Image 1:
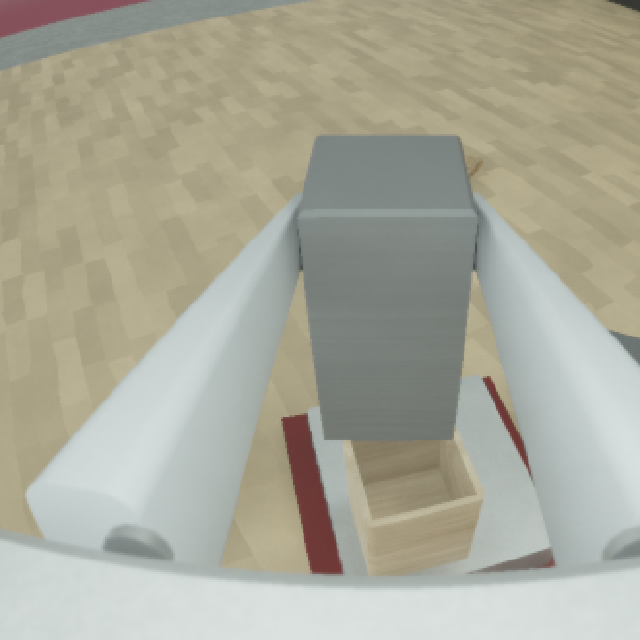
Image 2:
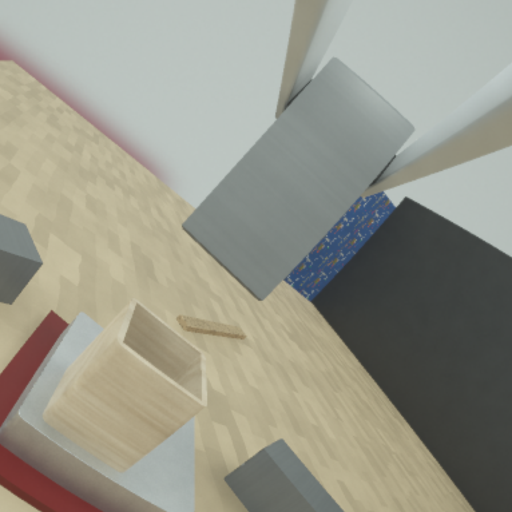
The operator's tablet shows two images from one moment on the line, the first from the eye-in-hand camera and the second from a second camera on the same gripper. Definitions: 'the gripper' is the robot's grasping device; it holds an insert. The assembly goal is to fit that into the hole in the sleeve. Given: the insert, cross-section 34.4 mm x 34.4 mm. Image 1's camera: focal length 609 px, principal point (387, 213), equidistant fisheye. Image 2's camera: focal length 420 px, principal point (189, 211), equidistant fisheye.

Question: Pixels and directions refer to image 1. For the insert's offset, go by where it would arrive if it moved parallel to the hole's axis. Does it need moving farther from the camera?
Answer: Yes.

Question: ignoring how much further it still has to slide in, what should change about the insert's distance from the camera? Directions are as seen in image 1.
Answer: make it farther

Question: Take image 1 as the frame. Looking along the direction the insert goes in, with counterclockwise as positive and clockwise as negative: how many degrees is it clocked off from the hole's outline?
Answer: -15°

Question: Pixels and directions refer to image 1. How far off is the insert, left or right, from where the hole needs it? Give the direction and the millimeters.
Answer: 7 mm left
